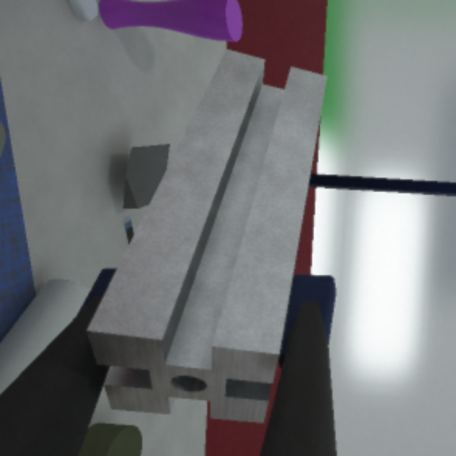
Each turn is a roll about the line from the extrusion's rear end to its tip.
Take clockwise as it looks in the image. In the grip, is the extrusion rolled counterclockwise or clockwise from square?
clockwise
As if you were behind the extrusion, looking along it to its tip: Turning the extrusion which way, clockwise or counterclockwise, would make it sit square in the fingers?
counterclockwise
